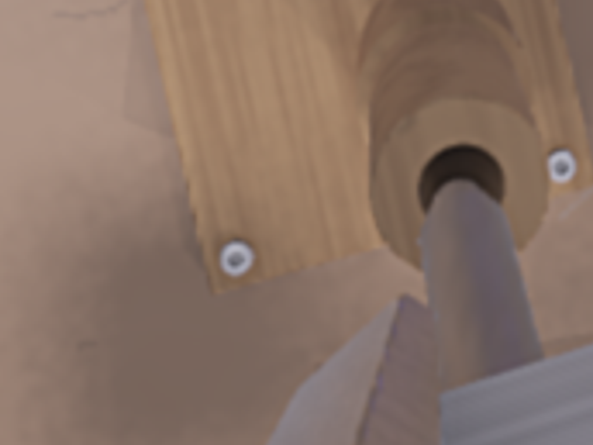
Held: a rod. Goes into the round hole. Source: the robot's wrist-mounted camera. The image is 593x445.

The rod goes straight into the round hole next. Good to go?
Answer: Not yet. Swing the rod's tail end 9° toward the camera, pivoting on its tip. Shift the rod 0.7 mm right and 1.2 mm away from the camera. Then guide it straight in.

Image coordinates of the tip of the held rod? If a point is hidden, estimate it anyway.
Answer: (458, 203)

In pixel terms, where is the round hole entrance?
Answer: (461, 188)

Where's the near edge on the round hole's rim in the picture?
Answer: (454, 144)

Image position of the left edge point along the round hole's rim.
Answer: (417, 198)

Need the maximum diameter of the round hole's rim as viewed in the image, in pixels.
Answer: 91 px

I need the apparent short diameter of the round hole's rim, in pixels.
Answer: 86 px

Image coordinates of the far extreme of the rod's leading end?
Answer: (462, 225)

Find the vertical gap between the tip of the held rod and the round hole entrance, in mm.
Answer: 6.2 mm

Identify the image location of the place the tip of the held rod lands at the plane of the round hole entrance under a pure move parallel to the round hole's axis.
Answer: (454, 179)
